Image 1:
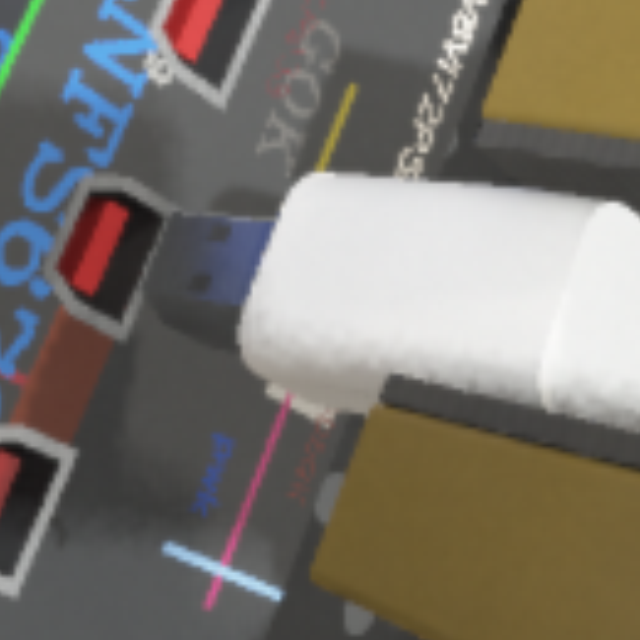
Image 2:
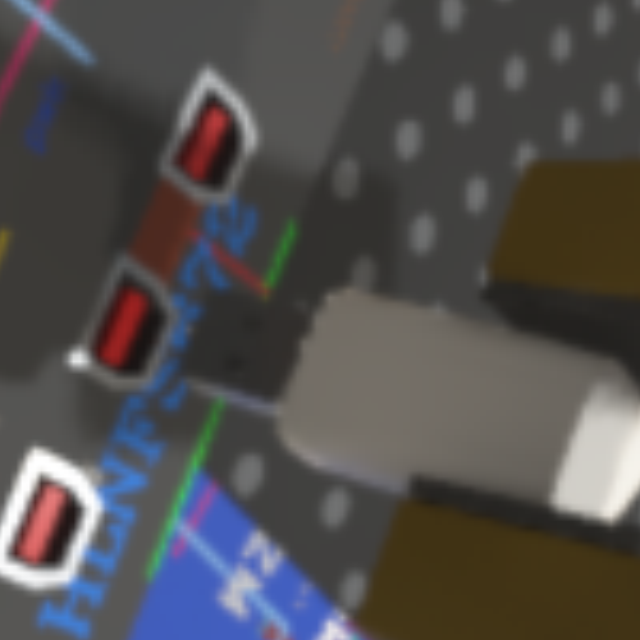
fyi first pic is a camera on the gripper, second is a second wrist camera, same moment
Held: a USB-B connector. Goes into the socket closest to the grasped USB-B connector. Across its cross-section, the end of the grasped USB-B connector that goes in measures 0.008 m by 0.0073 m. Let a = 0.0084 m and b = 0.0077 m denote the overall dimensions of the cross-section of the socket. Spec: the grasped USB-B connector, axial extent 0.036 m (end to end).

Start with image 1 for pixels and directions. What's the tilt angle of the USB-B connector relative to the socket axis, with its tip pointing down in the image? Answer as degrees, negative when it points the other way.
3
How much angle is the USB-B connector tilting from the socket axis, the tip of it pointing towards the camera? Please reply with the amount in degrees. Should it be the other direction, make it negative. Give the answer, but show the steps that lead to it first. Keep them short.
If it were straight, the USB-B connector would be seen about 45° from end-on
It's seen about 41° from end-on
Its rear end leans 45 - 41 = 4° closer to the camera, so its tip points farther from the camera
Answer: -4
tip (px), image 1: (191, 271)
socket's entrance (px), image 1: (108, 249)
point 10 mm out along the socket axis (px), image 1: (209, 269)
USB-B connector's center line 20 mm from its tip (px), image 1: (408, 301)
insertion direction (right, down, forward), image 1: [-0.80, -0.08, 0.59]
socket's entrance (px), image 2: (130, 329)
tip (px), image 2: (211, 344)
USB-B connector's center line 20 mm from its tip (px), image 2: (413, 402)
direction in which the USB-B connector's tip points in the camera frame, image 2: [-0.87, -0.18, 0.45]
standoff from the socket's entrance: 9.1 mm
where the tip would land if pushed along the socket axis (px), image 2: (136, 326)
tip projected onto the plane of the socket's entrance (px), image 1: (100, 253)
